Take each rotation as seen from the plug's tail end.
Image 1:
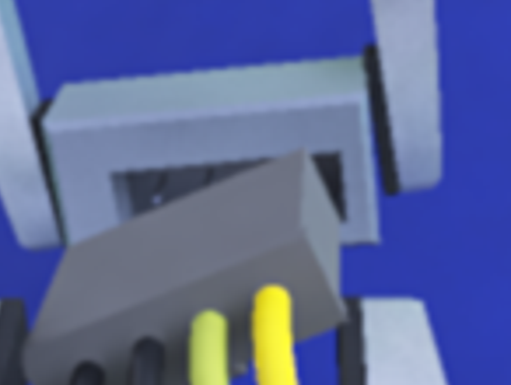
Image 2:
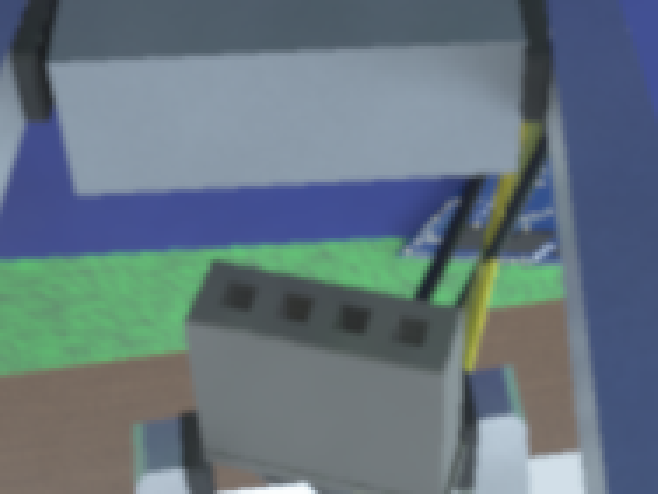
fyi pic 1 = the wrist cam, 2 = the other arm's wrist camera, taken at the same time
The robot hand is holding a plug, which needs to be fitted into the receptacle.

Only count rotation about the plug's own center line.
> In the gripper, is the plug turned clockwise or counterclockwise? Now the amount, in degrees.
Counterclockwise, 24°
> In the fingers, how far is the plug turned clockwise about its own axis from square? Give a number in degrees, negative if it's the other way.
-24
